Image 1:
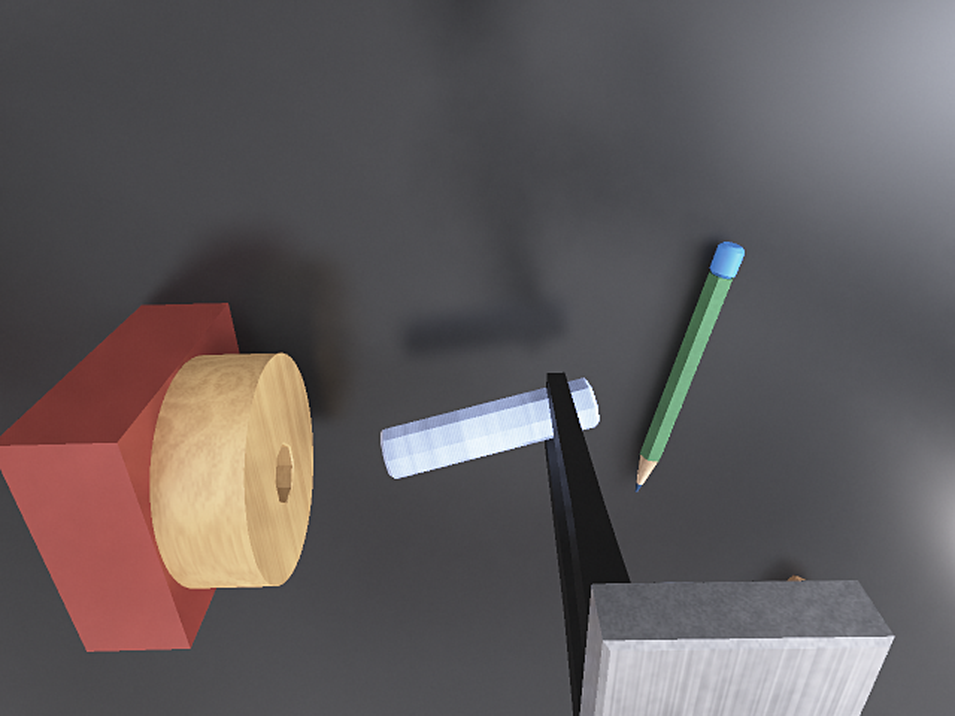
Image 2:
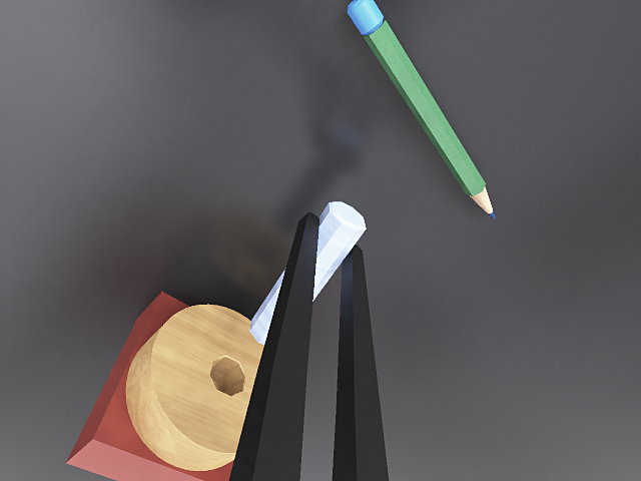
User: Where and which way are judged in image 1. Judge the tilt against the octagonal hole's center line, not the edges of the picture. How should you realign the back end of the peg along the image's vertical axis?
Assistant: Tilt it down
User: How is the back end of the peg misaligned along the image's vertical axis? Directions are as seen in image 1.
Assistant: Tilted up
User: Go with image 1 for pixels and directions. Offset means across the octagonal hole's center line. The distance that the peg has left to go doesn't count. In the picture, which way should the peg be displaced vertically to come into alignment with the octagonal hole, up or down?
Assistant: Down
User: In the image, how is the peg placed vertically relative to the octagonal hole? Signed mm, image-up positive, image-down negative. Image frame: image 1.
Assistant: +3.9 mm
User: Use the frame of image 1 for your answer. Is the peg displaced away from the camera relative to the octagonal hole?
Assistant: Yes
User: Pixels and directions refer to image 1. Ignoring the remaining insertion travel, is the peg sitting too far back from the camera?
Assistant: Yes.
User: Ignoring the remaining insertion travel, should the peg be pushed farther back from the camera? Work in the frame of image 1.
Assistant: No.
